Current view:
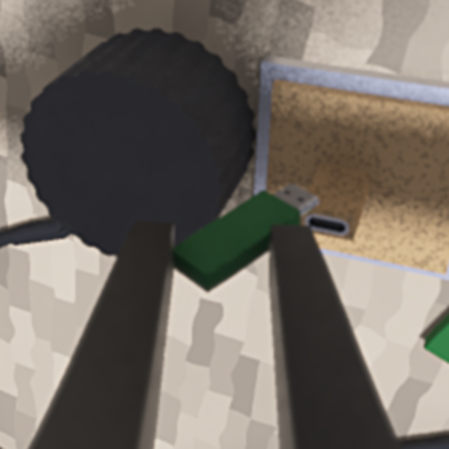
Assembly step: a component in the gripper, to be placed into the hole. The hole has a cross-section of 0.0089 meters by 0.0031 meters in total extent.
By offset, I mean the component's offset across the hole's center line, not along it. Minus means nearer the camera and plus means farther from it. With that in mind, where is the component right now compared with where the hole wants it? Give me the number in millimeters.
-10.6 mm
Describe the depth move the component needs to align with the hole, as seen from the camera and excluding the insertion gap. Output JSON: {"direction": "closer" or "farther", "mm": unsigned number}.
{"direction": "farther", "mm": 10.6}
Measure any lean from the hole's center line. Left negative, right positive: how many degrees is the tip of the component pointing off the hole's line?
26°
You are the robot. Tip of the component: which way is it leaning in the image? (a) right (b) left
a
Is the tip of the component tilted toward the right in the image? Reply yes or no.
yes
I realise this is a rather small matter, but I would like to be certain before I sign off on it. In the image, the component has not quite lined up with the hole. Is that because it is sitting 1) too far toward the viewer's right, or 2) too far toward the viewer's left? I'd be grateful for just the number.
2
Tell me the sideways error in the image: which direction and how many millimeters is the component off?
Left, 7.0 mm
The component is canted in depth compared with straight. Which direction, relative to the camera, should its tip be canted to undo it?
Away from the camera
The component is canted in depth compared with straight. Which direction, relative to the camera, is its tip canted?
Toward the camera
